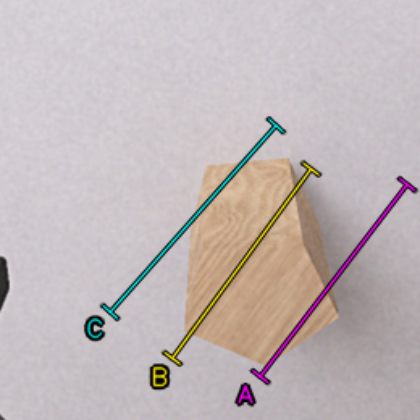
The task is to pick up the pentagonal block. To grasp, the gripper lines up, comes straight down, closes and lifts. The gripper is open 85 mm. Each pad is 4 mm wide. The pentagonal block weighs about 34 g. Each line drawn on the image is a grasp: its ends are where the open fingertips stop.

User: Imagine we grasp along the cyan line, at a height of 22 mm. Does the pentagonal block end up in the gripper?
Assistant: No
